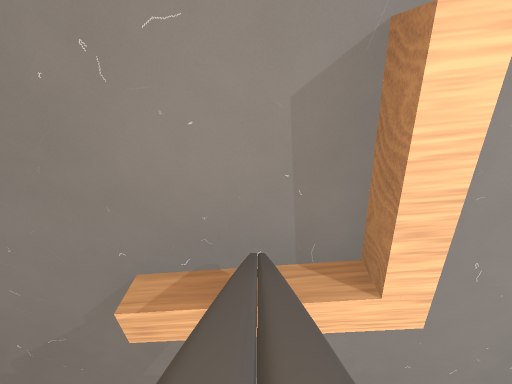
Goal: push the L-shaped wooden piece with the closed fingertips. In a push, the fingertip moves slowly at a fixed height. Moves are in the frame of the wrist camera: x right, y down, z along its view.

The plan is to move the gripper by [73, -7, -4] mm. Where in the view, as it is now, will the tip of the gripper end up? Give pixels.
[419, 251]

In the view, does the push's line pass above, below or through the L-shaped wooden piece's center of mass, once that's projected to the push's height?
Through it

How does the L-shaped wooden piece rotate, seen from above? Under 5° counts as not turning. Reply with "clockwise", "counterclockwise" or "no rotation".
no rotation

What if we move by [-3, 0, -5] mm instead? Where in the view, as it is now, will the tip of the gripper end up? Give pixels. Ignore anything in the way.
[250, 267]

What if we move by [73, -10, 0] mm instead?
[414, 242]

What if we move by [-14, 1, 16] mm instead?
[230, 256]

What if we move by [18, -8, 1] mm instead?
[294, 245]
